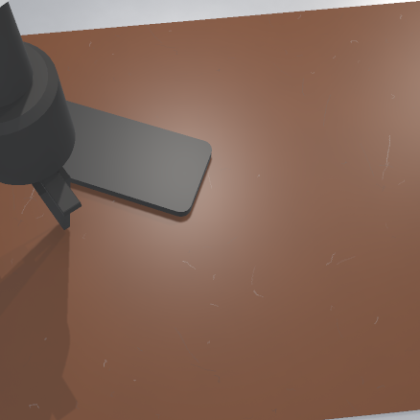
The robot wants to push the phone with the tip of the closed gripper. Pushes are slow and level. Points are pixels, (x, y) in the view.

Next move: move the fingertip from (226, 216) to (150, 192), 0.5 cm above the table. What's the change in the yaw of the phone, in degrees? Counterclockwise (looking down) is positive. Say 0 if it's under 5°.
-9
